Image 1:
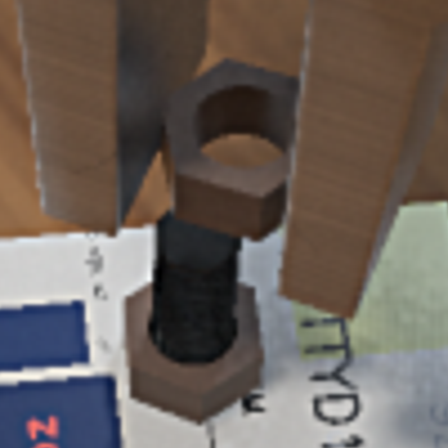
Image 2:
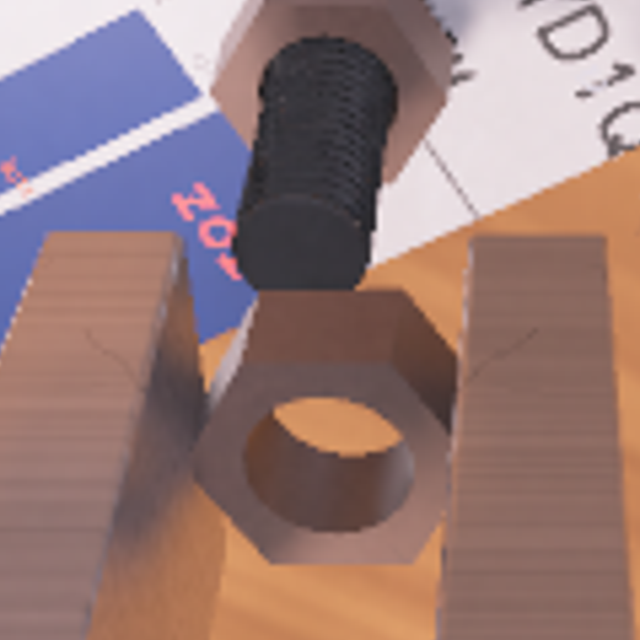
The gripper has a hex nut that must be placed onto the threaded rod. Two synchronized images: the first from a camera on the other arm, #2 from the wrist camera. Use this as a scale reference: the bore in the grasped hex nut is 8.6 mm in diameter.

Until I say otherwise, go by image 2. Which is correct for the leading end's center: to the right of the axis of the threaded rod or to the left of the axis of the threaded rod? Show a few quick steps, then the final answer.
Leading end at (345, 388), threaded rod at (300, 255)
Gap along the axis ≈ 12.0 mm
Pushed straight on, it lands at (364, 256)
Its miss has a component of 63.6 px to the right
Scale that way ≈ 17.93 px/mm
Offset = 63.6 / 17.93 = 3.5 mm
So: Right
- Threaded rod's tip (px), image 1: (198, 233)
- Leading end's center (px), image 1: (241, 174)
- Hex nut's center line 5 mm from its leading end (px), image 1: (242, 139)
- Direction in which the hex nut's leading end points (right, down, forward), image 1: [0.00, 0.51, 0.86]
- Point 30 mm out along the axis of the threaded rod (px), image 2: (233, 624)
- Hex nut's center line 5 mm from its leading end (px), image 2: (333, 445)
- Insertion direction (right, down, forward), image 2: [0.00, -0.64, 0.77]
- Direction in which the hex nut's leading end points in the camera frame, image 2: [0.03, -0.60, 0.80]
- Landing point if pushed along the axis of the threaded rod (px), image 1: (235, 247)
